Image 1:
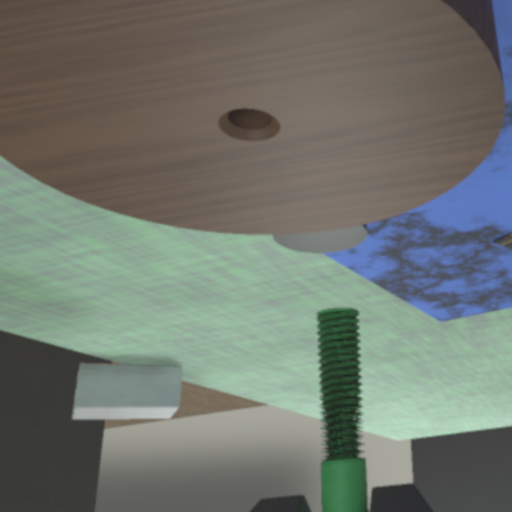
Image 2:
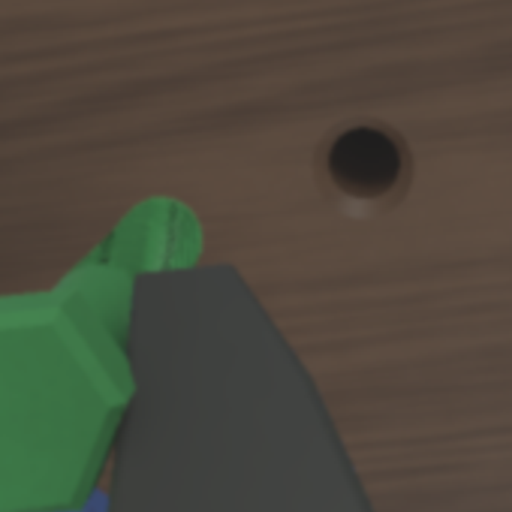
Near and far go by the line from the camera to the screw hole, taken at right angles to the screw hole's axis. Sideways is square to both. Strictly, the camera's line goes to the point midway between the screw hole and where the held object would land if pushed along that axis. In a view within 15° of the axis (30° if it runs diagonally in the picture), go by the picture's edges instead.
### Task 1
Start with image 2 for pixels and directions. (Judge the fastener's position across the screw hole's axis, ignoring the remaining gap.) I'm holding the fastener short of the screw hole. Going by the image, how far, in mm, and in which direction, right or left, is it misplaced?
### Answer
17 mm, left
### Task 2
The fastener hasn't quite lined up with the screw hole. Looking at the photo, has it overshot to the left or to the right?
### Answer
It has overshot to the left.
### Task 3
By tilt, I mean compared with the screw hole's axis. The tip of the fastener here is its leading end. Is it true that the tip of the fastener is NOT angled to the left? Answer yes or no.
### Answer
yes
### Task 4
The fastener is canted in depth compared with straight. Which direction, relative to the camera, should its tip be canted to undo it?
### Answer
Toward the camera
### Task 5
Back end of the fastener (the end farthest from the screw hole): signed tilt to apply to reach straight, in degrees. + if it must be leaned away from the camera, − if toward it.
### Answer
6°
